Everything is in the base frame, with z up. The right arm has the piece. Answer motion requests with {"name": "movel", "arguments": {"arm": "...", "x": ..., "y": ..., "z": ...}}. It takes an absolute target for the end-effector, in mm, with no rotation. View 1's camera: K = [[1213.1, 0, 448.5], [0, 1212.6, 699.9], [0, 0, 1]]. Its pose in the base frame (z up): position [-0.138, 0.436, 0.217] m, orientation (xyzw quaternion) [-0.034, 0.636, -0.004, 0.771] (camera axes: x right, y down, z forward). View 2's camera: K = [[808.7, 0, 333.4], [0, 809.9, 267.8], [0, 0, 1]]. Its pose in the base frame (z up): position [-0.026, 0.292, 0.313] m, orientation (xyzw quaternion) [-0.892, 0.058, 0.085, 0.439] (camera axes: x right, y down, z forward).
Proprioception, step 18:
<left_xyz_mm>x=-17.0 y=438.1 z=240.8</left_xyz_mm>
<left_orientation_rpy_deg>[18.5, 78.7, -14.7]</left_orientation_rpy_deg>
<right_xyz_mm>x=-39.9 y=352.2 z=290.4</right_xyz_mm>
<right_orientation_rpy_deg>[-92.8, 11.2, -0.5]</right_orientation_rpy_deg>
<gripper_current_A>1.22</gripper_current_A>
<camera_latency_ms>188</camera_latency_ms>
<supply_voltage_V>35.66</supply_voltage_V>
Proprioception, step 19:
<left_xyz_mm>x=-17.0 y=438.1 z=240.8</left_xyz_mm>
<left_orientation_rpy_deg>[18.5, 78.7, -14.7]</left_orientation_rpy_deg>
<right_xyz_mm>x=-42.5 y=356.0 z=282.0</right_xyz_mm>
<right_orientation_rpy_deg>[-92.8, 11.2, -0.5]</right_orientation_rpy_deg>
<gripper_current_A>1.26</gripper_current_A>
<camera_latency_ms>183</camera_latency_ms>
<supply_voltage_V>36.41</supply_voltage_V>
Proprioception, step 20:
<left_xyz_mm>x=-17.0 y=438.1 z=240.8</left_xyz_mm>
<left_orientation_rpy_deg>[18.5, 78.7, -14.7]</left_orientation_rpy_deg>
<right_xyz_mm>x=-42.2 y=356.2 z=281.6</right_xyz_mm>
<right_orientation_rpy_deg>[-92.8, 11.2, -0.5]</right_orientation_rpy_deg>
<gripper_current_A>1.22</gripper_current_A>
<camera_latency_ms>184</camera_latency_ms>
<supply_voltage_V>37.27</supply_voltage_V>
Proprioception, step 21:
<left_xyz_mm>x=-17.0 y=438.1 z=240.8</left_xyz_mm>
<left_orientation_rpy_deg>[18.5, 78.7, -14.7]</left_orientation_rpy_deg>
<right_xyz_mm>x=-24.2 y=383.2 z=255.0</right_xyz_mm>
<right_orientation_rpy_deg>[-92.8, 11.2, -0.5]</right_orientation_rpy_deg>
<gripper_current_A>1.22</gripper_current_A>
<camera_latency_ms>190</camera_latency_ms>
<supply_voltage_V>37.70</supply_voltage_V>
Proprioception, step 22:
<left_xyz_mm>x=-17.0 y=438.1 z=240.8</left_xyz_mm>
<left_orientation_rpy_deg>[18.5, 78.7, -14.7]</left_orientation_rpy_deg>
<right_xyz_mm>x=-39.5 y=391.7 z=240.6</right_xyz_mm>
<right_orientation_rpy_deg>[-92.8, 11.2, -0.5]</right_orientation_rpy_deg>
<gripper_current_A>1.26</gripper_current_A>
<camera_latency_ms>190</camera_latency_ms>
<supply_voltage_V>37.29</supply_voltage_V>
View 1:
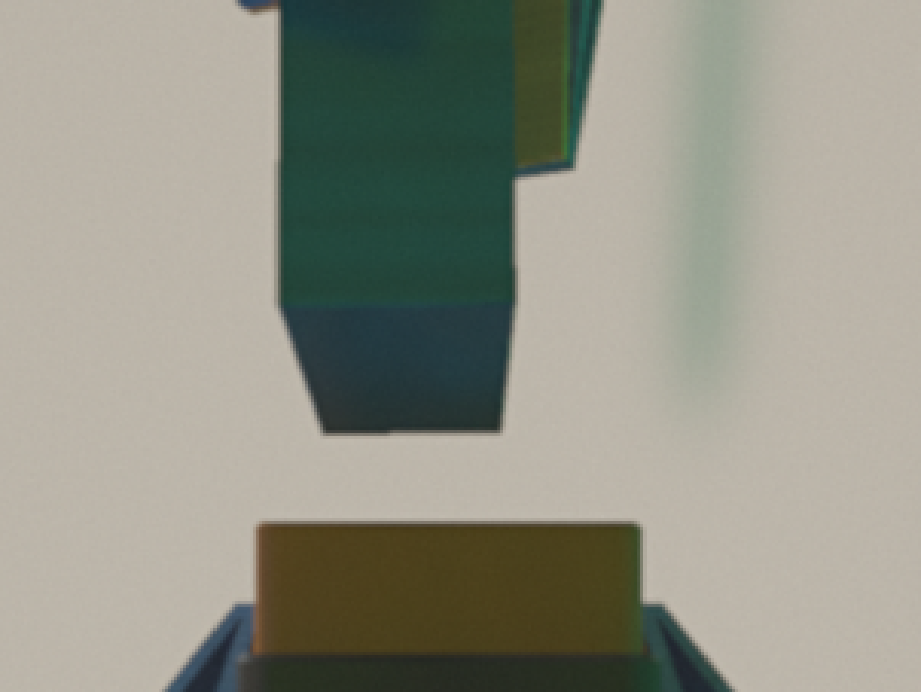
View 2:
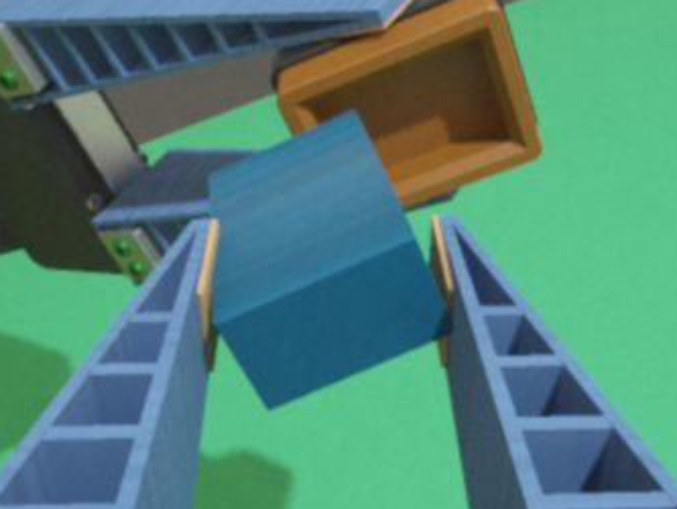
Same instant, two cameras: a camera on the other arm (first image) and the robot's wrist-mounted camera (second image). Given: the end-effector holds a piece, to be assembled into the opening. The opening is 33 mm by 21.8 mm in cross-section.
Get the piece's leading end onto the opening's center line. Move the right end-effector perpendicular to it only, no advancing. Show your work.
Now at x=-39.5 y=391.7 z=240.6
Move by x=21.3 y=0.0 z=0.6
x: -39.5 + 21.3 = -18.2
y: 391.7 + 0.0 = 391.7
z: 240.6 + 0.6 = 241.2
=> {"name": "movel", "arguments": {"arm": "right", "x": -18.2, "y": 391.7, "z": 241.2}}
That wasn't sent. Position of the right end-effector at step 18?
x=-39.9 y=352.2 z=290.4
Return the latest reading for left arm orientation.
[18.5, 78.7, -14.7]
